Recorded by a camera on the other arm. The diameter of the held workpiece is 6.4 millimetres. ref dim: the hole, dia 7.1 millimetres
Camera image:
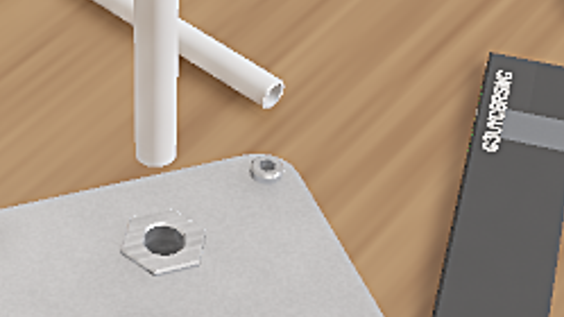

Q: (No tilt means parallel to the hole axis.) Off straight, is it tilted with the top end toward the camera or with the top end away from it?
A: Top away
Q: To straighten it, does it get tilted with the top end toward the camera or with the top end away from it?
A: Top toward
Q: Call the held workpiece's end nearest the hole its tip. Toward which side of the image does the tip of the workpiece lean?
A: Right
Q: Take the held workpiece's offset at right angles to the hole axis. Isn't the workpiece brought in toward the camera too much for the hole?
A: Yes
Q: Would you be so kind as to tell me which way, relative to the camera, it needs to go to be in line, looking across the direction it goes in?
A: Away from the camera
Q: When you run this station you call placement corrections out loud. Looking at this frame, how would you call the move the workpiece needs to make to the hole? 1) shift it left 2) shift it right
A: 2
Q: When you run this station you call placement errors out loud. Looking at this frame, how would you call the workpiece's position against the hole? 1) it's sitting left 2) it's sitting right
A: 1
